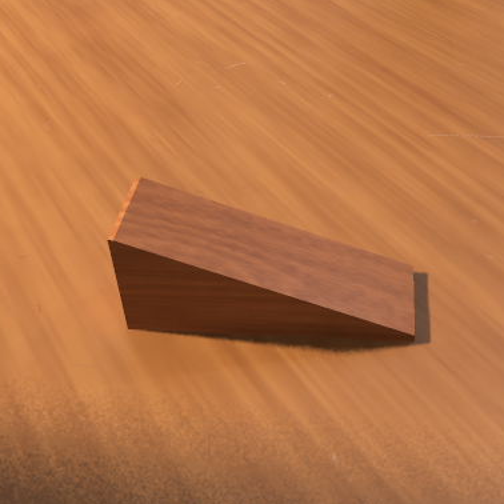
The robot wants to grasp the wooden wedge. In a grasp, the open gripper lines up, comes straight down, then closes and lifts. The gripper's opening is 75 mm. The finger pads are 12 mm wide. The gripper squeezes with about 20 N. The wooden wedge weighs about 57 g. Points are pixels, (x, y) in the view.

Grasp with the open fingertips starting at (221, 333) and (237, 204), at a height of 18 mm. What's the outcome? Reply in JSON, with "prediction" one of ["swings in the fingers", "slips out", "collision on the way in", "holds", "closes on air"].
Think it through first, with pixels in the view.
Way in: clear.
The fingers overlap it by 13 mm from their tips.
Width at the pads: 39 mm
Once gripped, the pads press on it about 5° from head-on.
Weight: about 57 g
Center of mass: (232, 269), 1 mm horizontally from the middle of where it's gripped
The pads can hold that.
Answer: {"prediction": "holds"}
